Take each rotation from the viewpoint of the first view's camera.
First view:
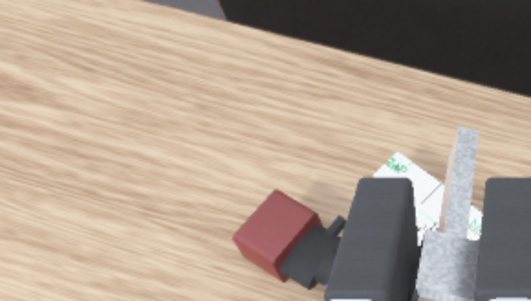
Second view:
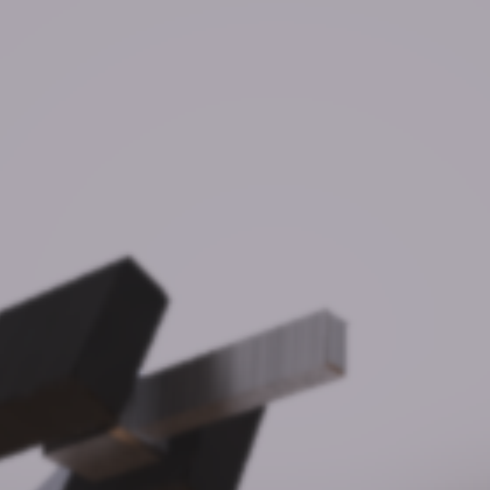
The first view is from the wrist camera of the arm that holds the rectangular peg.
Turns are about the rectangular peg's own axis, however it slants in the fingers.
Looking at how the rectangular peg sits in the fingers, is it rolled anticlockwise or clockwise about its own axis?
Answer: Clockwise

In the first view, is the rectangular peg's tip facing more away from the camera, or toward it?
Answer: Away
